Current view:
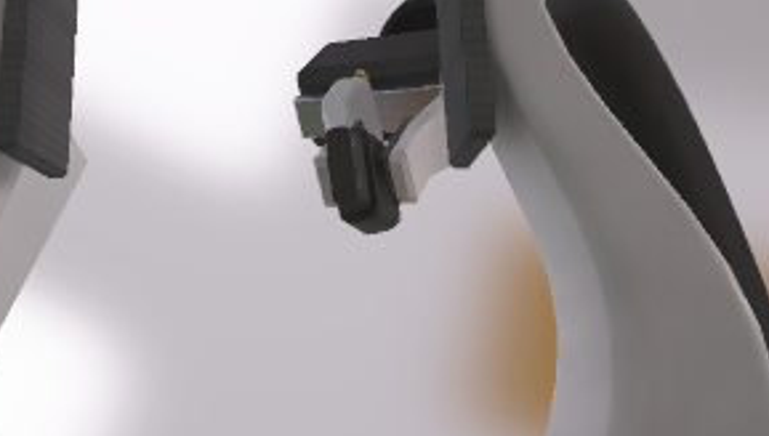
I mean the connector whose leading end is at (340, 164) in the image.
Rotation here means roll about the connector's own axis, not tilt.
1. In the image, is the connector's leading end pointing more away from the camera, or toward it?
Toward
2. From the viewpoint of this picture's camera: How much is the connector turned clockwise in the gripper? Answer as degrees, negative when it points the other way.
-10
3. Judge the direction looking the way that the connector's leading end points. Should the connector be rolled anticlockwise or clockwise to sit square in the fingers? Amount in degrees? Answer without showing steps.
10° anticlockwise
